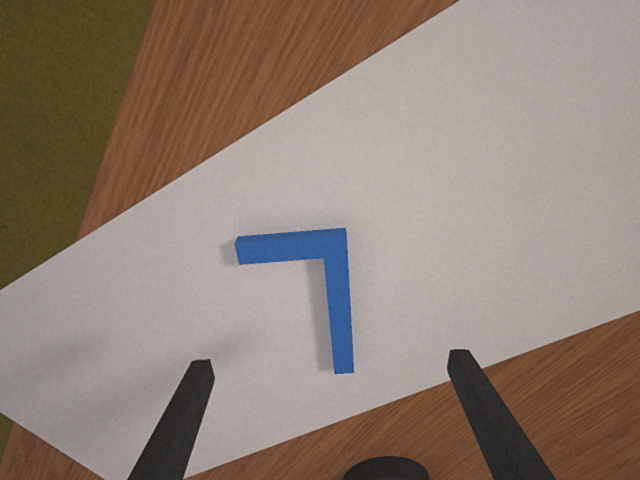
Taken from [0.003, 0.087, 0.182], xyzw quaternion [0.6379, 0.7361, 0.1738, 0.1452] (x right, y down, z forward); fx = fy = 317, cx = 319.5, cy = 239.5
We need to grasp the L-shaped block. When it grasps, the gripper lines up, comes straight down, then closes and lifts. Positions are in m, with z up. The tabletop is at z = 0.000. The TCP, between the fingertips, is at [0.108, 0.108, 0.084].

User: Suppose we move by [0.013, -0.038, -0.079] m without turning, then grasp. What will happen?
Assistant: A finger hits the L-shaped block on the way in.

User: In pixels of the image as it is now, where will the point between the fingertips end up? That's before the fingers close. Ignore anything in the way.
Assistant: [265, 277]

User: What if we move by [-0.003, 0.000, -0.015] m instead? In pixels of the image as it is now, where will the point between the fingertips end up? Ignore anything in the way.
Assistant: [329, 332]

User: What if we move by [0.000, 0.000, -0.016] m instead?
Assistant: [328, 337]

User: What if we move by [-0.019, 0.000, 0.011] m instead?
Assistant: [339, 349]

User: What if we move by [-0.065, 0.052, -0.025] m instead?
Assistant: [475, 216]

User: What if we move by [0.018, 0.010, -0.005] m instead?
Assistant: [344, 384]

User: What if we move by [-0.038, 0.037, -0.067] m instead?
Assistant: [399, 230]

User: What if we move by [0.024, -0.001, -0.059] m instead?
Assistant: [318, 316]
